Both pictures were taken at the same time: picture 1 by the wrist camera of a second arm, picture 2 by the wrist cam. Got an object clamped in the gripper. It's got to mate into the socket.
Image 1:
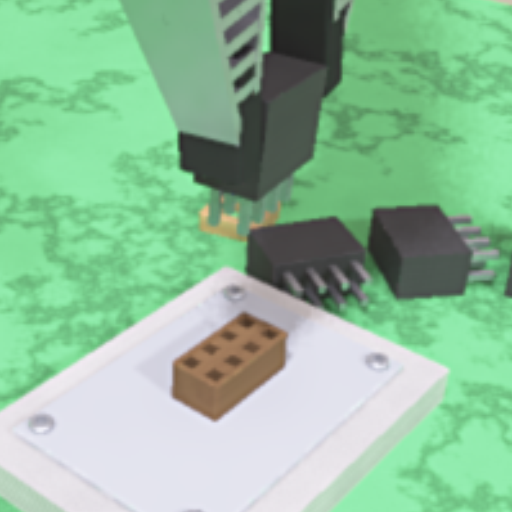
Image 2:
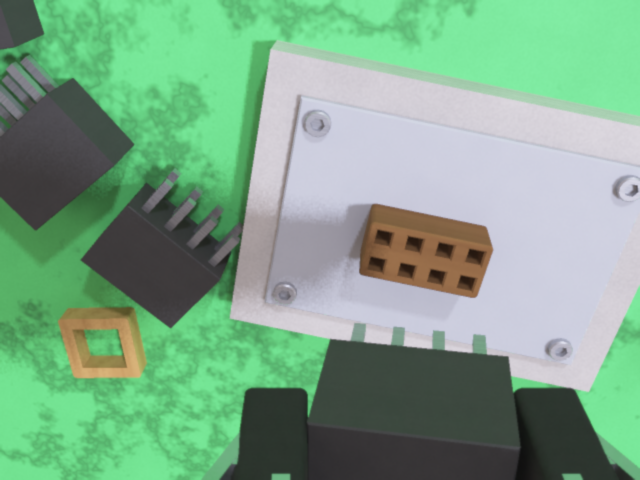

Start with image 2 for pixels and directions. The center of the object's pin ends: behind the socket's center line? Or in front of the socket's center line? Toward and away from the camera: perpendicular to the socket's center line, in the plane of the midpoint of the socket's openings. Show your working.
Image 2: leading end at [417, 350], socket at [425, 261]
Image 1: leading end at [250, 211], socket at [231, 346]
Let g be the gap along the axis, d the offset away from image 2's camera, and s the offset to the right in image 2
s ≈ -3.5 mm
In image 2 it looks 17.9 mm out along the axis: 0.48 g + 0.87 d + 0.02 s = 17.9
In image 1 it looks 34.1 mm out along the axis: 0.8 g + 0.18 d - 0.57 s = 34.1
Solving: g = 40.5 mm, d = -1.7 mm
=> In front
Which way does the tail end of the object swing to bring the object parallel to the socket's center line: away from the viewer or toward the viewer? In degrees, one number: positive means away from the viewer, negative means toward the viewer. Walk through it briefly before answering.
Leading end at [417, 350]
30 mm back along its center line: [409, 452]
If it were straight, that would be at [424, 456]
The difference has a component of 4.5 px toward the viewer
At about 4.5 px/mm, that's 4.5 / 4.5 = 1.0 mm
Its tail end leans asin(1.0 / 30) = 2° that way, so its leading end points away from the viewer
=> +2
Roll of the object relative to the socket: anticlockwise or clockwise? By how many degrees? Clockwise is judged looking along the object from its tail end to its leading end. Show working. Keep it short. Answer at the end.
Across its leading end, its midline runs from [353, 343] to [482, 356]
Matched to the socket, that would run from [355, 334] to [480, 366]
So it's rolled about 11° anticlockwise
=> 11 degrees anticlockwise
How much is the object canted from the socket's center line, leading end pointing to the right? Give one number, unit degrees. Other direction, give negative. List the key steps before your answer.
Leading end at [417, 350]
30 mm back along its center line: [409, 452]
If it were straight, that would be at [424, 456]
The difference has a component of 14.8 px to the left
At about 6.01 px/mm, that's 14.8 / 6.01 = 2.5 mm
Its tail end leans asin(2.5 / 30) = 5° that way, so its leading end points to the right
=> +5
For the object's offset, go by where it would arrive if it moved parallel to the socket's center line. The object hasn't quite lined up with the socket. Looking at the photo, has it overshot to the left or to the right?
It has overshot to the left.
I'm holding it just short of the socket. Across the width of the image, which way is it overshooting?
To the left.
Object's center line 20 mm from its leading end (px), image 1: [259, 137]
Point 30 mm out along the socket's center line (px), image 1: [236, 252]
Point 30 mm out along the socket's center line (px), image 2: [432, 327]
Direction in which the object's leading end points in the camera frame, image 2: [0.17, -0.43, 0.89]
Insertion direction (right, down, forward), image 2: [0.08, -0.45, 0.89]
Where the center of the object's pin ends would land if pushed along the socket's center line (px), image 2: [410, 256]
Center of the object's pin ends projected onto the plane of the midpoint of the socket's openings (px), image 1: [241, 341]
